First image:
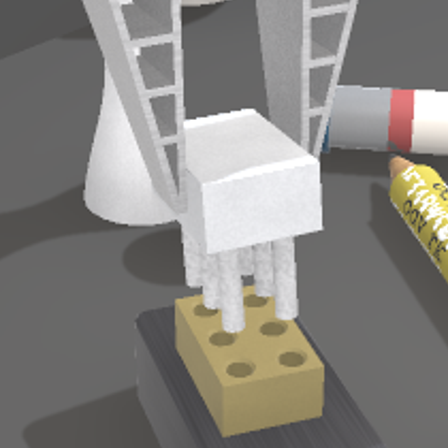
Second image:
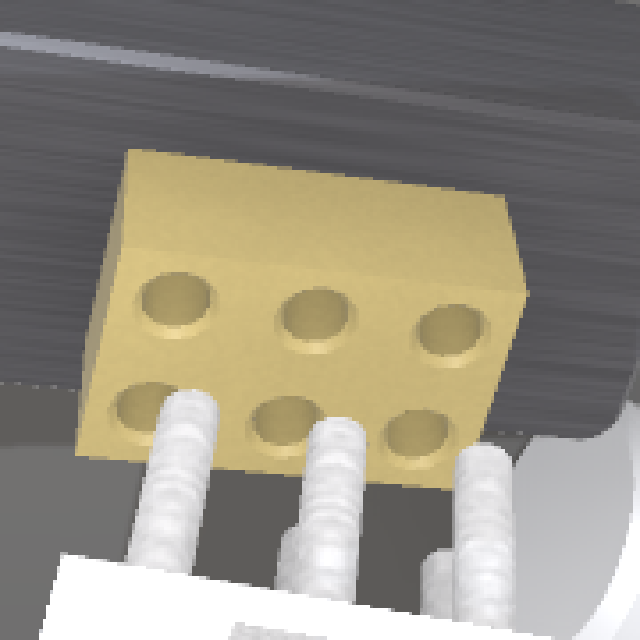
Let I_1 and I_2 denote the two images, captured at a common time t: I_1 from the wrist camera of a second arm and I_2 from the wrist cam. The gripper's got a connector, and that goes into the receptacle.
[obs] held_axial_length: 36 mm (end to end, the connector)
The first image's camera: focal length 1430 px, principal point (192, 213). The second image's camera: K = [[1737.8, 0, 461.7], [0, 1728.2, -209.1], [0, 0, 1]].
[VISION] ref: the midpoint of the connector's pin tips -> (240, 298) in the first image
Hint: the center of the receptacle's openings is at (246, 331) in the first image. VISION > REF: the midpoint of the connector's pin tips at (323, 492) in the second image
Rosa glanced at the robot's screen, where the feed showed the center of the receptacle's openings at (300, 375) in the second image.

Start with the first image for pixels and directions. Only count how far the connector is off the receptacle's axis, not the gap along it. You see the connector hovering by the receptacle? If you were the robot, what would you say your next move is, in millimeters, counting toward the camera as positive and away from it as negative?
-2.5 mm
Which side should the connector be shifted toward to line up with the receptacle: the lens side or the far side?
the far side
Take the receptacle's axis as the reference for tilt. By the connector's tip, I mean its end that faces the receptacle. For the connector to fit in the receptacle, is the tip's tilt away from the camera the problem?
No
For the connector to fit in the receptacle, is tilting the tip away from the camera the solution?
Yes
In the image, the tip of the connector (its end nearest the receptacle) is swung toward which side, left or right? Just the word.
right
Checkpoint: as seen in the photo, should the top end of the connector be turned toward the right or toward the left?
right
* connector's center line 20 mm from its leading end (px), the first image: (234, 214)
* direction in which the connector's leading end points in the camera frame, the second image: [0.01, -0.41, 0.91]
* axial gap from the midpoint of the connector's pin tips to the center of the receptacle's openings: 10.8 mm
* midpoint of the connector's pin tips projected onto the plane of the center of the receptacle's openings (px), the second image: (316, 396)
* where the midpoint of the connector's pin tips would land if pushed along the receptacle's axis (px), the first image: (240, 338)
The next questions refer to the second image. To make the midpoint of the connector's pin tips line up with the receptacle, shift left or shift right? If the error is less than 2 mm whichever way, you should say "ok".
ok
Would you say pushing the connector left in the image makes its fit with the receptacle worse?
No
